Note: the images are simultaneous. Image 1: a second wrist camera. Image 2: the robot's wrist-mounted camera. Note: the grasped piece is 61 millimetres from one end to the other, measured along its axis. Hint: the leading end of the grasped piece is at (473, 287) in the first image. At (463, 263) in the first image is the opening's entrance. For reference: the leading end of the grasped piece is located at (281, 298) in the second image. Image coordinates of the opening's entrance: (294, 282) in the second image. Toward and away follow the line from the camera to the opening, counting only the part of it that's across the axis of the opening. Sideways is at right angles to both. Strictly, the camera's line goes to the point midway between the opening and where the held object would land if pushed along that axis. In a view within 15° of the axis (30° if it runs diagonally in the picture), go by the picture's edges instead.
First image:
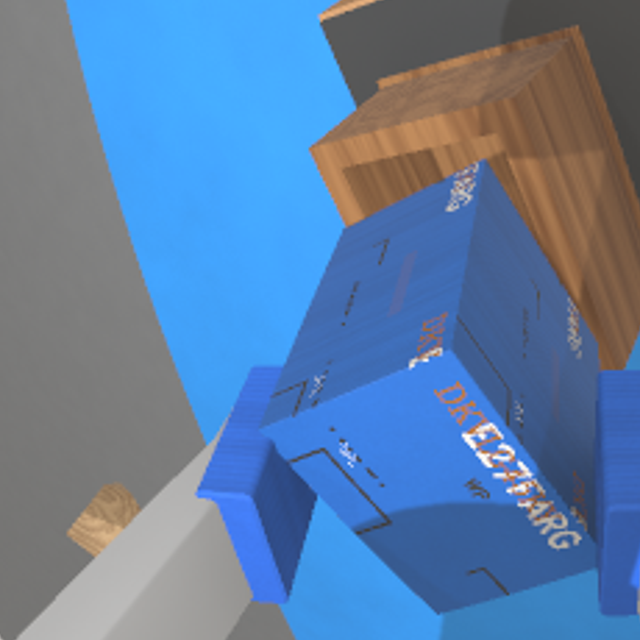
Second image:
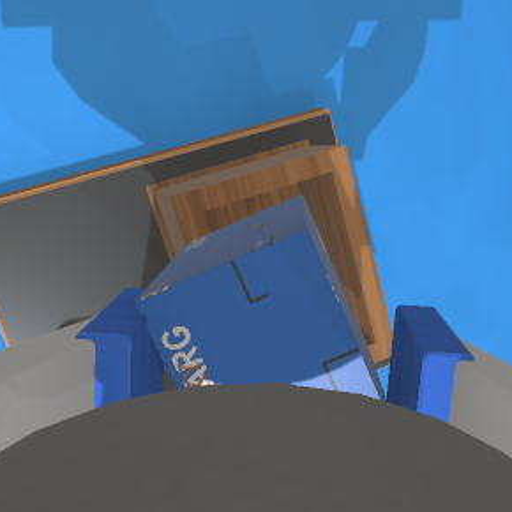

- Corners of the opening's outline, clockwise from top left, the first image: (341, 168), (497, 133), (586, 356), (438, 366)
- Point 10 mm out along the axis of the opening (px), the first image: (445, 288)
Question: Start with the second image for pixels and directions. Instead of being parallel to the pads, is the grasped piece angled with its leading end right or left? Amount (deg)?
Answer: 0°
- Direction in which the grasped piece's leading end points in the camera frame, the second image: [-0.06, -0.19, 0.98]
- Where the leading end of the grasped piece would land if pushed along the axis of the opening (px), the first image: (493, 260)
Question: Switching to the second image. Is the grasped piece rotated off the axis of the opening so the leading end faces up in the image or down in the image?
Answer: Up
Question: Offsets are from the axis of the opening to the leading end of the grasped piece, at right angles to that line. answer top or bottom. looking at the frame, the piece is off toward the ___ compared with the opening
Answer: bottom
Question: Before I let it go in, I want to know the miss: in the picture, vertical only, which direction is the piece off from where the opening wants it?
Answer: Down
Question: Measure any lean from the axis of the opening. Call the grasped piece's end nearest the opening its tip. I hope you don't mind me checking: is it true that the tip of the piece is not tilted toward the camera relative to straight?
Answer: Yes
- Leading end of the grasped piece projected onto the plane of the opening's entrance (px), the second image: (270, 290)
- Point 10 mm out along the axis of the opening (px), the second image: (305, 288)
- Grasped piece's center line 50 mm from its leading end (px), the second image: (277, 362)
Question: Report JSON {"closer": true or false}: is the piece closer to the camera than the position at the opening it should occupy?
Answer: {"closer": true}
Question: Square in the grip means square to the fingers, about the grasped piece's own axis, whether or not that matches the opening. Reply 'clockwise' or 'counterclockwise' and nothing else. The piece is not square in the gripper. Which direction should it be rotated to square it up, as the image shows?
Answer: clockwise
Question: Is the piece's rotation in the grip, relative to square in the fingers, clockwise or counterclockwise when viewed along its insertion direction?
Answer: Counterclockwise
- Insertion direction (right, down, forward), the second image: [-0.38, -0.13, 0.91]
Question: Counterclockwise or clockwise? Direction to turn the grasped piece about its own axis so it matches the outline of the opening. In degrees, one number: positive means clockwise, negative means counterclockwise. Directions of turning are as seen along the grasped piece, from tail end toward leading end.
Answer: 8
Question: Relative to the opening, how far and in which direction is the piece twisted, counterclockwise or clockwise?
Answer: It's twisted 8° counterclockwise.
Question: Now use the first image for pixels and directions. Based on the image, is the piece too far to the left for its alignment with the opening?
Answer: No
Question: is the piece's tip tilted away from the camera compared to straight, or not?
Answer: yes
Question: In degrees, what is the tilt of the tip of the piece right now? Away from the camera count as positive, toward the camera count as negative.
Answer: +13°
